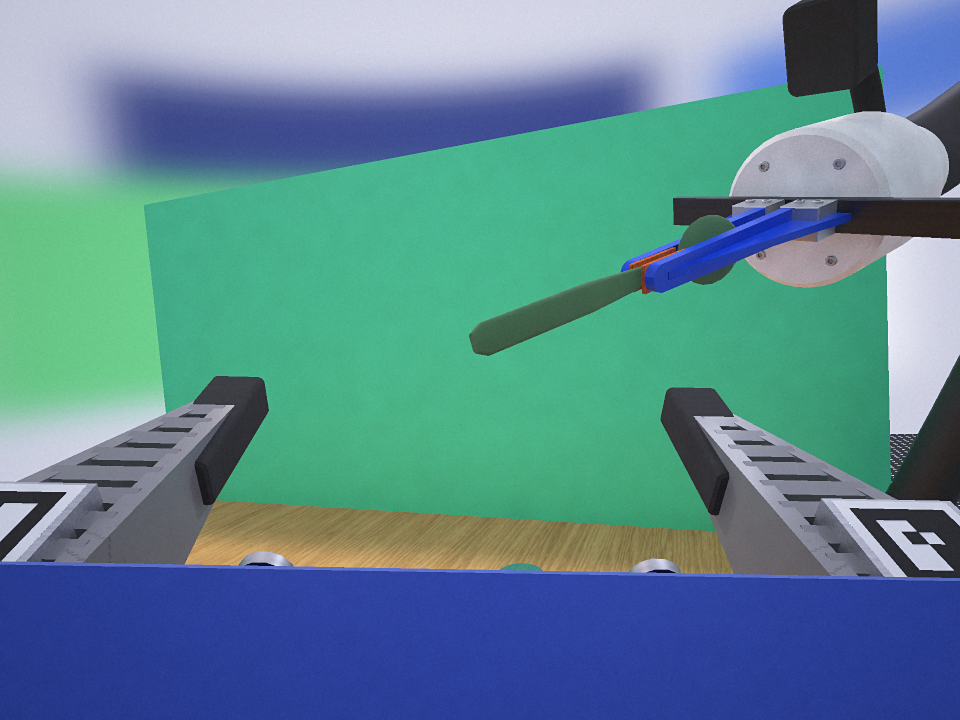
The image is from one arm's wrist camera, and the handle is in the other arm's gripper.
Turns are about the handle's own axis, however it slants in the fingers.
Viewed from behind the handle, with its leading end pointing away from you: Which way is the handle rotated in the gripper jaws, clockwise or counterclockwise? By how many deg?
clockwise, 13°
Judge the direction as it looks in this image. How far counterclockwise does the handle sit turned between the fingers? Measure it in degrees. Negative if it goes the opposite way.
13
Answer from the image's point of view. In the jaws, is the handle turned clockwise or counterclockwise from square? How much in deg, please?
counterclockwise, 13°
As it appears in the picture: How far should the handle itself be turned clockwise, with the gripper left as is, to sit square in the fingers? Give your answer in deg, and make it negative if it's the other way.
13
